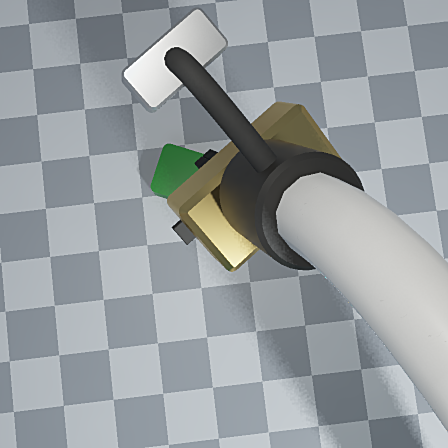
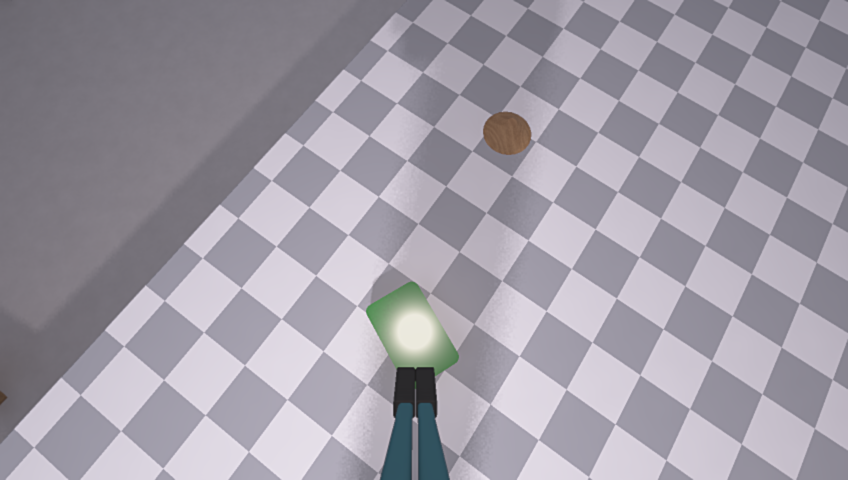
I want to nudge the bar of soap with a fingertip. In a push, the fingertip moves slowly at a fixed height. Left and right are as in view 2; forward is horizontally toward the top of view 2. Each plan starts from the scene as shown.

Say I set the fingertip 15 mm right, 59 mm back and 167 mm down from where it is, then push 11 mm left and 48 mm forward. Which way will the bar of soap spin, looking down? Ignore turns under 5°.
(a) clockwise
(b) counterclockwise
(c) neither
c

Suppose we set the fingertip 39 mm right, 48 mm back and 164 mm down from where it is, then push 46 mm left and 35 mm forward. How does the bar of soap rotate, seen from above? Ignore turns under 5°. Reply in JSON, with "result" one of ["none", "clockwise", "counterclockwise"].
{"result": "clockwise"}

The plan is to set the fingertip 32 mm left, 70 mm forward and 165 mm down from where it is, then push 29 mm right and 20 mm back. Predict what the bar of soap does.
It slides, and turns clockwise by about 20° (seen from above).

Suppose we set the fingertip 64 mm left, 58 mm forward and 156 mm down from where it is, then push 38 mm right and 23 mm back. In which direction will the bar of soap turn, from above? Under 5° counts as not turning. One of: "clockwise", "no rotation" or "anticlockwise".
no rotation

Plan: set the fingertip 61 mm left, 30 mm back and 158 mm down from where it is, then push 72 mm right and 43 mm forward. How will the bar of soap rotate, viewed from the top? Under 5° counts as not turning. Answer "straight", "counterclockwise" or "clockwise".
counterclockwise

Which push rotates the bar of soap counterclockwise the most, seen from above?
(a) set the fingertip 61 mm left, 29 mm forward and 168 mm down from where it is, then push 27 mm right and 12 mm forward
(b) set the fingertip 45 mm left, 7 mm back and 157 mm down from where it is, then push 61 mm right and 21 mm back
(b)

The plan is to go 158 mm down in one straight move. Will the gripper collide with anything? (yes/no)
yes

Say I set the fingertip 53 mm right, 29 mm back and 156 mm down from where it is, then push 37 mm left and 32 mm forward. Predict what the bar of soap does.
It slides along with almost no turn.

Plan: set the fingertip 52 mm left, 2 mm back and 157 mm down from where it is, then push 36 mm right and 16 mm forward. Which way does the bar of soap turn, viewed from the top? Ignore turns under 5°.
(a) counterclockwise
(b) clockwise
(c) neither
c

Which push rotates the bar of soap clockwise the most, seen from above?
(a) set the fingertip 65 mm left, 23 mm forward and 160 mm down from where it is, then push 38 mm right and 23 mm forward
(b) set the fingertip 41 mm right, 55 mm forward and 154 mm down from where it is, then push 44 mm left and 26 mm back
(a)

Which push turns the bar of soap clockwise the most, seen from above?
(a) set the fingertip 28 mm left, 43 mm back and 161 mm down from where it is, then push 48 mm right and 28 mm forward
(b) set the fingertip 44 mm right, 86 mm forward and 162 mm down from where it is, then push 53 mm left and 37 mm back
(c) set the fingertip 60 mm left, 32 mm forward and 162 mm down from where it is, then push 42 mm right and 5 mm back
(c)
